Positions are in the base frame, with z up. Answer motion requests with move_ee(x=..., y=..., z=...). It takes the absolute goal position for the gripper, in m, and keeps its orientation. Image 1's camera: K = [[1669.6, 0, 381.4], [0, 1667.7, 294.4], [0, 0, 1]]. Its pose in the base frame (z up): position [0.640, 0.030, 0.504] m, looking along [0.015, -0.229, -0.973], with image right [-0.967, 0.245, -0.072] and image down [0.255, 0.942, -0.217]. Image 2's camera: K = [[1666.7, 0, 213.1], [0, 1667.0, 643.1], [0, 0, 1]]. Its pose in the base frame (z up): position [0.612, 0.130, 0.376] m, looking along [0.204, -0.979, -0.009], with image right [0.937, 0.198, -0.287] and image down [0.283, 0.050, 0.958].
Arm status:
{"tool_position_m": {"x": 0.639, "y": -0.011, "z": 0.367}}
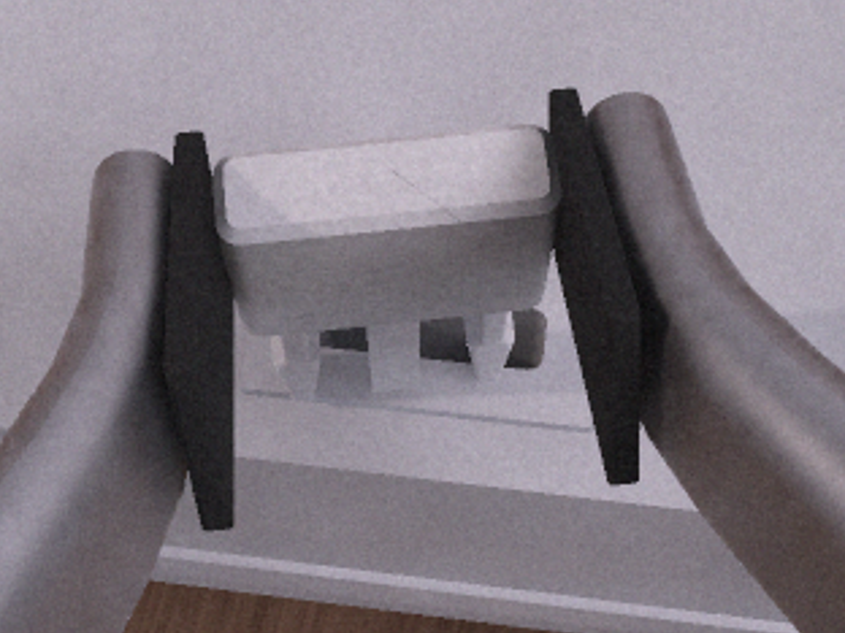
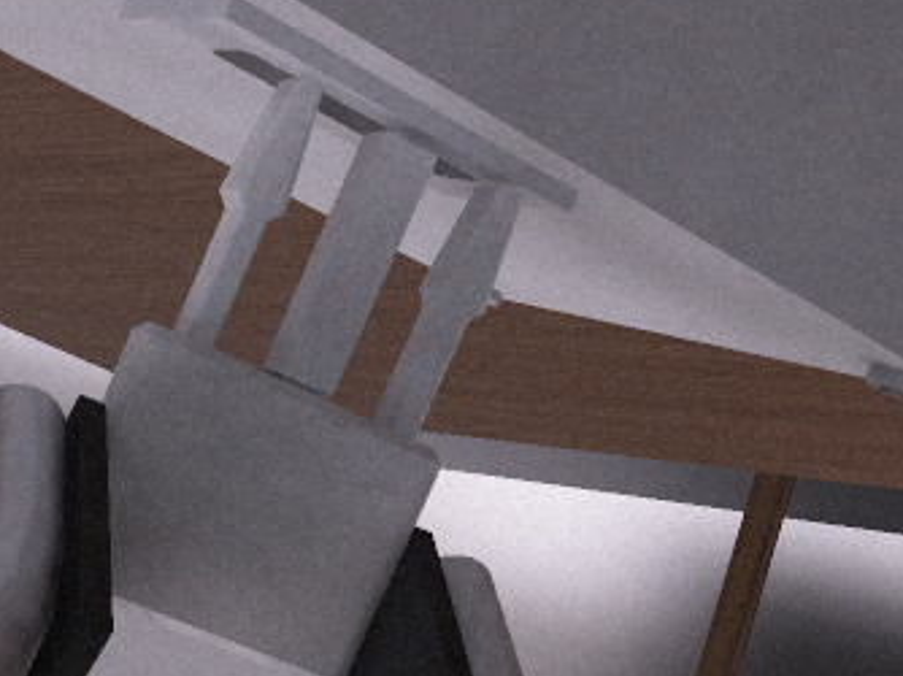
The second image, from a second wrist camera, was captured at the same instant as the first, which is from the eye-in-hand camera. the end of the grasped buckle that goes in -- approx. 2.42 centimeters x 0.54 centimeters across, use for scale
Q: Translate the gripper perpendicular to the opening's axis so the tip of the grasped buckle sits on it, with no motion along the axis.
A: move_ee(x=0.635, y=-0.015, z=0.366)
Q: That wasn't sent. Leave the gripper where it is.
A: move_ee(x=0.639, y=-0.011, z=0.367)
